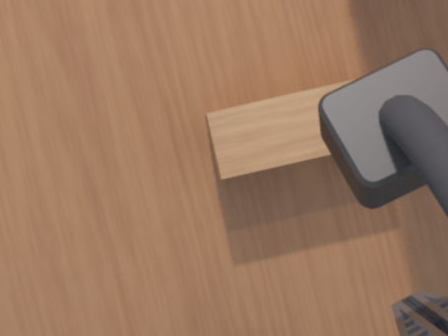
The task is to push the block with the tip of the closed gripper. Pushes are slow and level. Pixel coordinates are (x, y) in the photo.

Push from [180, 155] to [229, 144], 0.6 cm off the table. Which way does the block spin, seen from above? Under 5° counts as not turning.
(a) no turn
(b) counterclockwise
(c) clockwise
a
